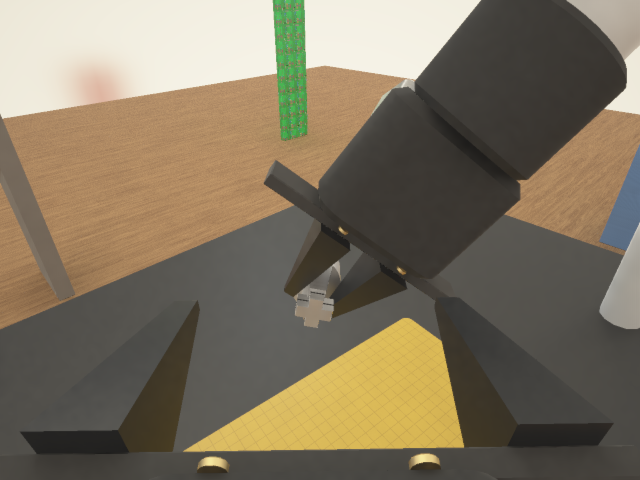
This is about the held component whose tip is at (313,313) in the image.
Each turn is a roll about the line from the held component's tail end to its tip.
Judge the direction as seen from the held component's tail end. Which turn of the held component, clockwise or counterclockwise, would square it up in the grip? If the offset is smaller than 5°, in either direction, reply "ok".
Counterclockwise
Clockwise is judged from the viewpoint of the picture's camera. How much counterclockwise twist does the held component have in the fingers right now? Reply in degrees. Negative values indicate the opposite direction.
26
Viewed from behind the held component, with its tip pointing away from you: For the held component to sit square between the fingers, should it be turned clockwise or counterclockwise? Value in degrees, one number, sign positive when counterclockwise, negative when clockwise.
26
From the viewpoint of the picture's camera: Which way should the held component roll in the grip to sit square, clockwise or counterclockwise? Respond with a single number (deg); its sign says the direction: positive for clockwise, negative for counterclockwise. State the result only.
26
